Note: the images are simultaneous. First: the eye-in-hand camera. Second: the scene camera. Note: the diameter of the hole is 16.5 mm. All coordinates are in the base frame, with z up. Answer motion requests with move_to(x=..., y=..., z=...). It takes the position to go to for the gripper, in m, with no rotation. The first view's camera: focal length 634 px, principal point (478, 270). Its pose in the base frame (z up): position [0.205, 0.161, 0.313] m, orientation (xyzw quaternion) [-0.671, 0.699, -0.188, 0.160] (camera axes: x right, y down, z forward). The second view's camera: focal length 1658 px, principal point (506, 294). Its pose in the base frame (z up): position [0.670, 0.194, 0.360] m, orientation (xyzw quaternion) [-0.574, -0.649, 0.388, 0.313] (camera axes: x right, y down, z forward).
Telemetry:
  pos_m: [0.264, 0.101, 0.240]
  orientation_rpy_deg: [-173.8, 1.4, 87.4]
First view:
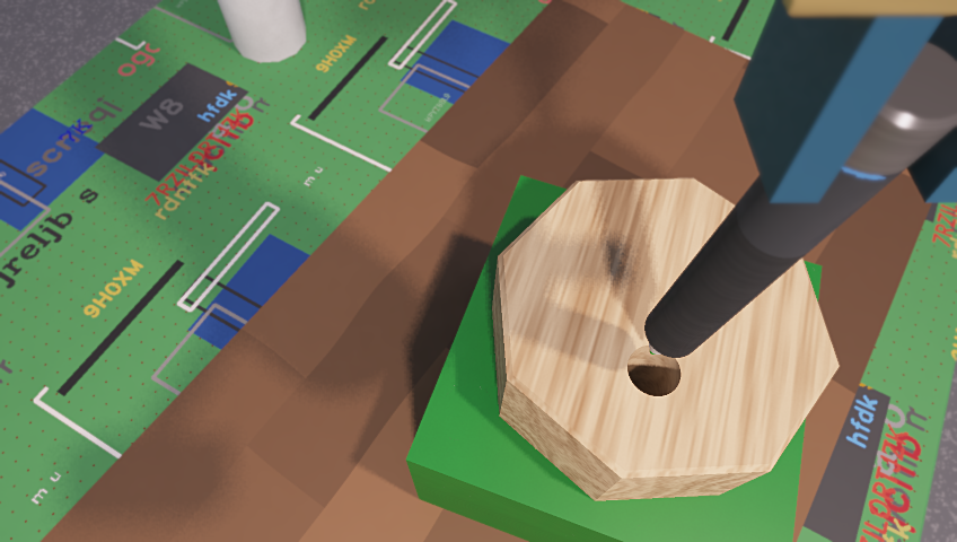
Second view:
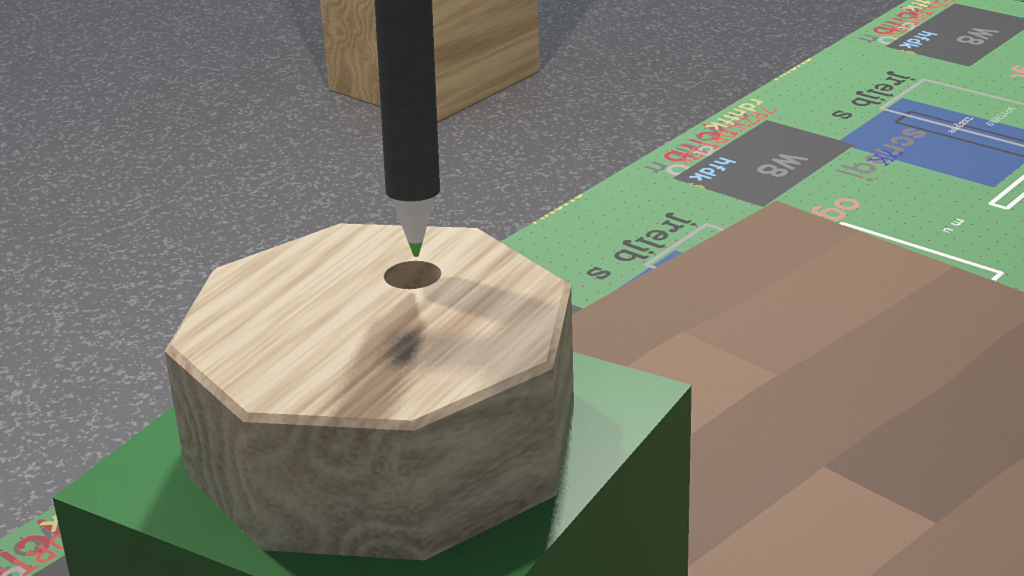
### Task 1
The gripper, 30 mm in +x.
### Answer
move_to(x=0.294, y=0.101, z=0.240)
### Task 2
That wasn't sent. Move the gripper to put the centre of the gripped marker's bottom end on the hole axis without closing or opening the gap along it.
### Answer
move_to(x=0.261, y=0.099, z=0.240)
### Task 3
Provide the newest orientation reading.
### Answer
[-173.8, 1.4, 87.4]
